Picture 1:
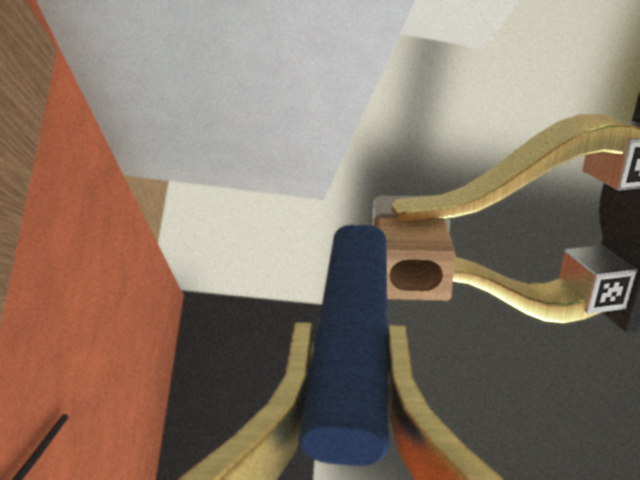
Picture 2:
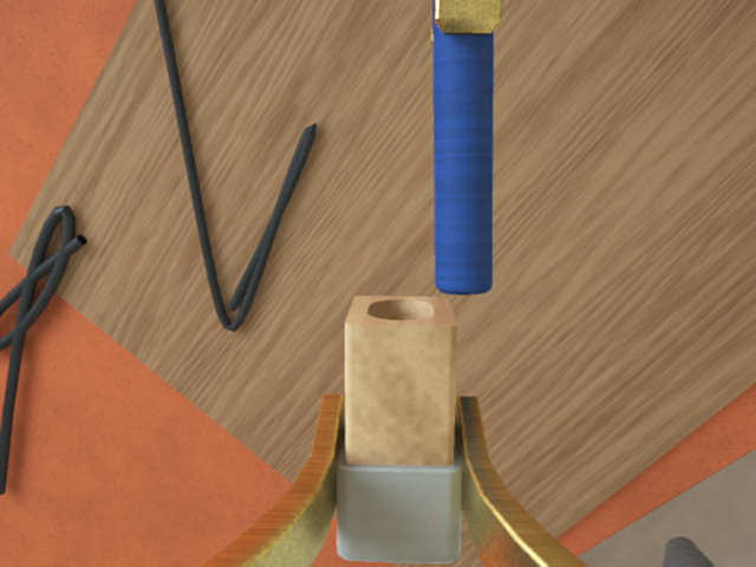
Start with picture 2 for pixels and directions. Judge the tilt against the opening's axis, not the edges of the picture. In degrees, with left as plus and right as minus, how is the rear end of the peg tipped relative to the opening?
+1.6°

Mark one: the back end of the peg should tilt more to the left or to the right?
right

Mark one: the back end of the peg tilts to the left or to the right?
left

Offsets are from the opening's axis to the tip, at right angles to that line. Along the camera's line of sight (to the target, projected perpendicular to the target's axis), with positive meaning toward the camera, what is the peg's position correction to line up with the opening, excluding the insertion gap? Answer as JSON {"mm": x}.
{"mm": 18}

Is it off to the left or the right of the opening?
right

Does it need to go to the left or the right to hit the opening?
left
